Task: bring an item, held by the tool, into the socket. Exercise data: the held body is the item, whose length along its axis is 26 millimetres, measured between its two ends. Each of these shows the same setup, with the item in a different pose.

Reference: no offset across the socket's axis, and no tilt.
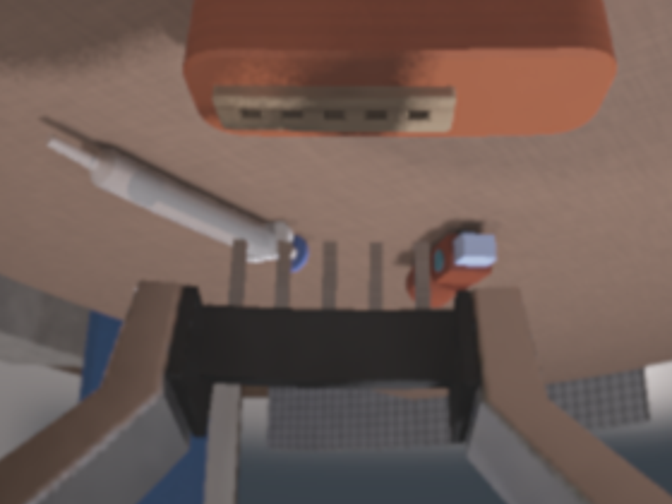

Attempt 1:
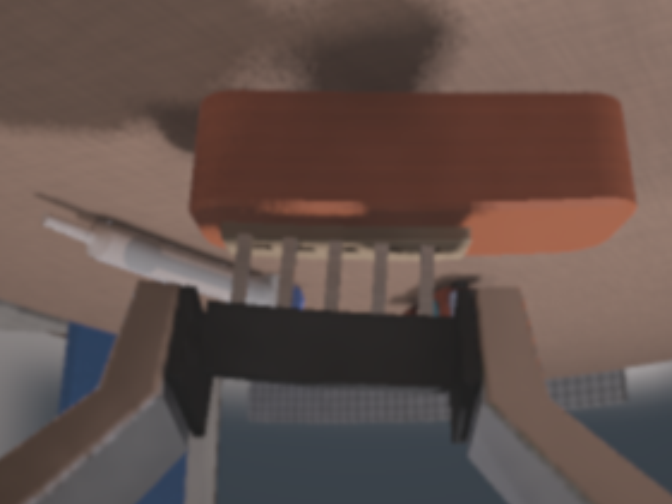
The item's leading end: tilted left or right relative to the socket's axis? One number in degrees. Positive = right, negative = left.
3
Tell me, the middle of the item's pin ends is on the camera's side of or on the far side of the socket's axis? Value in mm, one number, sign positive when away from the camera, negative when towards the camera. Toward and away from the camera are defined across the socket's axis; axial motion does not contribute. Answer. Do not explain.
-9
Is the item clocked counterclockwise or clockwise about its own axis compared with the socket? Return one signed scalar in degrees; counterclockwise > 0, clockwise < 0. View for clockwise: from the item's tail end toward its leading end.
2
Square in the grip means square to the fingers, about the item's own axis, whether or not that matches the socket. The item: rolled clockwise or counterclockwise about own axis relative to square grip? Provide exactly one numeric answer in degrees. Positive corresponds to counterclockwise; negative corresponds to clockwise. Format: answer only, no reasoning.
0
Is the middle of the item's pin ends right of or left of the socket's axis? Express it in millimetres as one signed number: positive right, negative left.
-2
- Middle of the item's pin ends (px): [336, 242]
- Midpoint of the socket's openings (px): [345, 251]
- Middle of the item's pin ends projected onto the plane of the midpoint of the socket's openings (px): [336, 237]

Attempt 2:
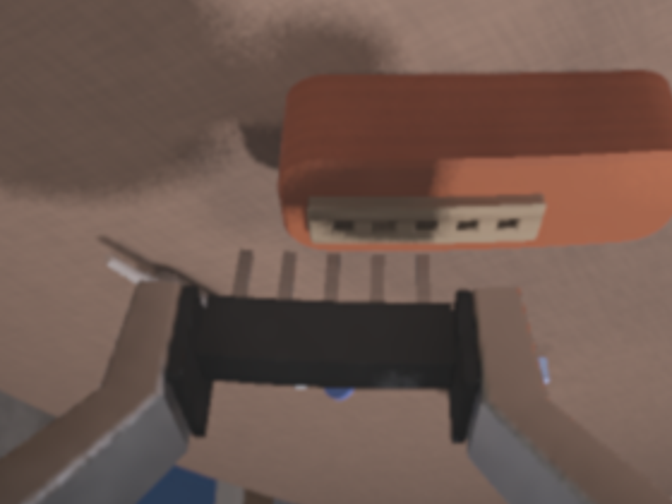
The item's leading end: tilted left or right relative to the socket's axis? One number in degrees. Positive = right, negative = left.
1
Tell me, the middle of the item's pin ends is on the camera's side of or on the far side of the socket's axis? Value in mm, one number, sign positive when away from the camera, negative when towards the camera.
-5
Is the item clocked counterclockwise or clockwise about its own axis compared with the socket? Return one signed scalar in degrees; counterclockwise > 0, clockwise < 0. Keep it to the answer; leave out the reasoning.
0
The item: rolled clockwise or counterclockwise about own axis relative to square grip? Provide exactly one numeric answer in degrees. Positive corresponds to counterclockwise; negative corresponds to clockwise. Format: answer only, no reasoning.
0
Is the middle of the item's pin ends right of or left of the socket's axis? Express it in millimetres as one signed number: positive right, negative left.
-17
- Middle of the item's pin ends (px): [334, 257]
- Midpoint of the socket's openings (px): [426, 227]
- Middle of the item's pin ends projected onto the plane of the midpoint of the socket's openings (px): [335, 213]

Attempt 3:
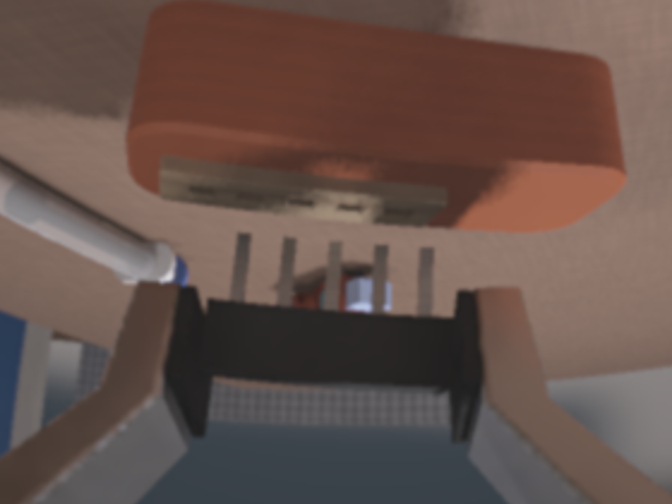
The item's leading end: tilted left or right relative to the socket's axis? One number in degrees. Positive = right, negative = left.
2
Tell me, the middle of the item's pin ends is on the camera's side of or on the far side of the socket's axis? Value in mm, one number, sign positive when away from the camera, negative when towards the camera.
14
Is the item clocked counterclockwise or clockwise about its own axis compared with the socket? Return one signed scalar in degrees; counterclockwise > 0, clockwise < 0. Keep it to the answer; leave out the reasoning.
10
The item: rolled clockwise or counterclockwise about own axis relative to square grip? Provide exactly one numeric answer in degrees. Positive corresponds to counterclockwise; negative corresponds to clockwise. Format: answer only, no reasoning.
-5
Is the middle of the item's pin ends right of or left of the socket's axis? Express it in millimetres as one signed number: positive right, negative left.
6
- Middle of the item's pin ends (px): [335, 243]
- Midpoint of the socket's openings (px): [300, 204]
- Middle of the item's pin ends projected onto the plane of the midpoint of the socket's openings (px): [336, 231]

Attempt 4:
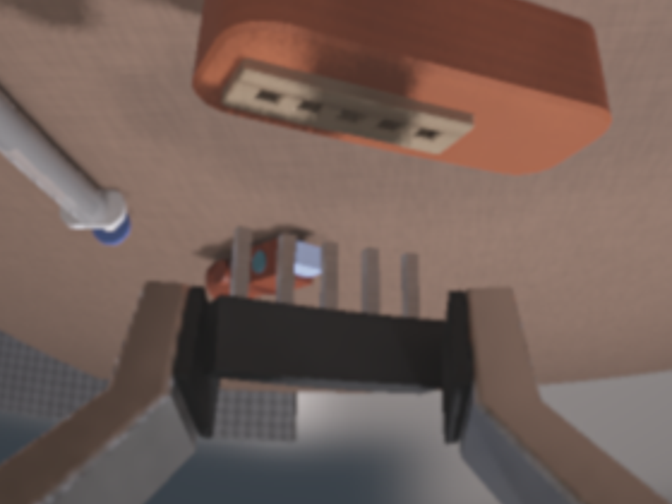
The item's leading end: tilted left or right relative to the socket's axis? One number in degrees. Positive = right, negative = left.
0
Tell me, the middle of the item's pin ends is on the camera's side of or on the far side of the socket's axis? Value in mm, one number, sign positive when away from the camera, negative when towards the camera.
7
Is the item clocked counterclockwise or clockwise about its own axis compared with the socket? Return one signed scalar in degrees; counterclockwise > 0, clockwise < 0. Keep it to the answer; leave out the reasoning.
0
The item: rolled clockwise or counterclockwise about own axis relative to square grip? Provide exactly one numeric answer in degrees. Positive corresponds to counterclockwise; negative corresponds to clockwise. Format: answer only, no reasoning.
-27
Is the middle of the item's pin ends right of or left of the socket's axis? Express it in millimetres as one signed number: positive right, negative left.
-3
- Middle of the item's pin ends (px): [329, 243]
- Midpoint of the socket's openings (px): [350, 118]
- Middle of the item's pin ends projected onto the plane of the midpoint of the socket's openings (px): [332, 133]

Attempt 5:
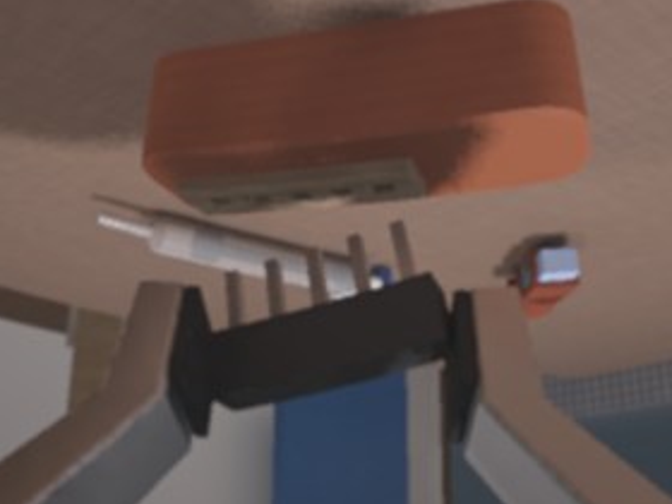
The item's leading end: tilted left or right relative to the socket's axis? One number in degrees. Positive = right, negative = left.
-8
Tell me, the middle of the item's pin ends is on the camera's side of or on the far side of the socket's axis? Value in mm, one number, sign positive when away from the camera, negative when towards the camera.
-1
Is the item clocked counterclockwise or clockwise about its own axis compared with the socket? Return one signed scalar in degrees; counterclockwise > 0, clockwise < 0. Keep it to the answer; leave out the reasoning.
2
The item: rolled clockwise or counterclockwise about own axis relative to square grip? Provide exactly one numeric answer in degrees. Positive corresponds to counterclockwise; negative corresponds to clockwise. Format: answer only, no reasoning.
19
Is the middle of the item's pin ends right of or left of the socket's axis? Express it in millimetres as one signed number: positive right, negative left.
3
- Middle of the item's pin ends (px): [313, 250]
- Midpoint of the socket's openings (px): [298, 197]
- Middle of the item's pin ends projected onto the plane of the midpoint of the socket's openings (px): [314, 196]

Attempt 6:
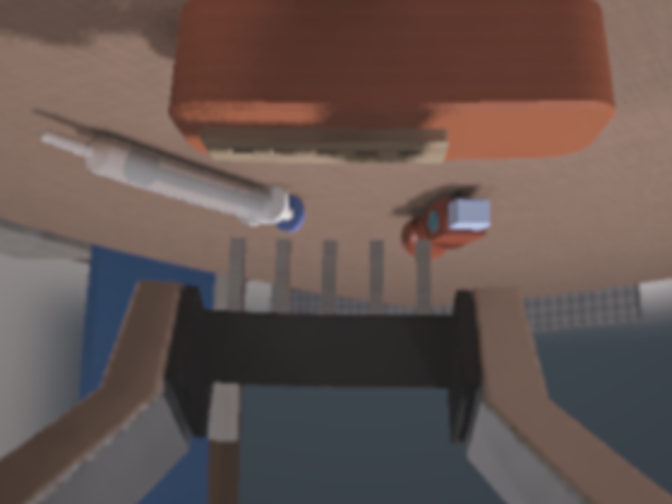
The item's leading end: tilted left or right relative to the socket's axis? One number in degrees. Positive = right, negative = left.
0
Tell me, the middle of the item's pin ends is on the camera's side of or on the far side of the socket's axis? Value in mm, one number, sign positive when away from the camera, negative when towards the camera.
-7
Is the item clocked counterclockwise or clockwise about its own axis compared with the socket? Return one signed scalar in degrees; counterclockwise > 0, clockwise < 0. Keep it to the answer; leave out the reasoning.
0
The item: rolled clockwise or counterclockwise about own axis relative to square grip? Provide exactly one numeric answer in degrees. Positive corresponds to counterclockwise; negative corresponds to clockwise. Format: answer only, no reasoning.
0
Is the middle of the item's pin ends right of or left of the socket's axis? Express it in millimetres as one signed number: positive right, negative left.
1
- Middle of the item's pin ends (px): [329, 240]
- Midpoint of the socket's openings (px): [325, 154]
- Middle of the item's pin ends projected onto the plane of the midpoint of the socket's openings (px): [331, 143]

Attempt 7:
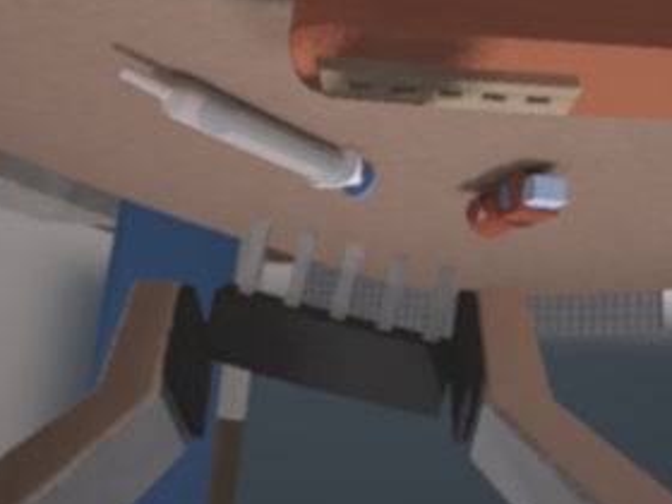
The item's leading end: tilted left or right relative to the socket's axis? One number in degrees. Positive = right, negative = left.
9
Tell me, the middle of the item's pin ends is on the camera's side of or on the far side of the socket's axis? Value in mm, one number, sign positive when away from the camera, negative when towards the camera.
1
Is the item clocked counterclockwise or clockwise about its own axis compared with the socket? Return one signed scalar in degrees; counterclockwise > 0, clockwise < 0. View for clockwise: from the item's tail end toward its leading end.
0
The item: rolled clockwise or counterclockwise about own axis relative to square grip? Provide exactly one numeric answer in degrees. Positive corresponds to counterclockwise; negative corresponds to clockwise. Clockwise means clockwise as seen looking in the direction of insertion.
3
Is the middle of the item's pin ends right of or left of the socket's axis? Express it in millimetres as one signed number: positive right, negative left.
-14
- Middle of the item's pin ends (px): [355, 244]
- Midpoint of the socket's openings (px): [448, 95]
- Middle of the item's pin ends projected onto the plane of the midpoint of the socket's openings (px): [371, 91]
